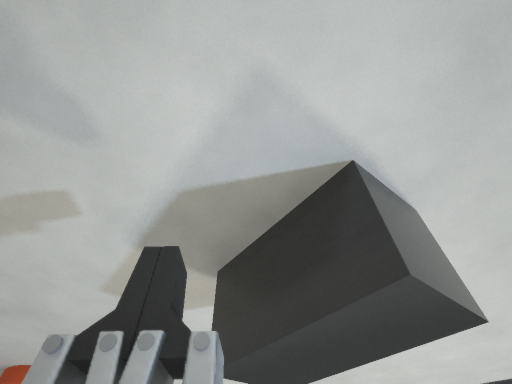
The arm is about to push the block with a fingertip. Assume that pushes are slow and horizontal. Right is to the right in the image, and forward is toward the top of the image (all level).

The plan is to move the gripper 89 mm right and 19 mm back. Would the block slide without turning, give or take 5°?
No
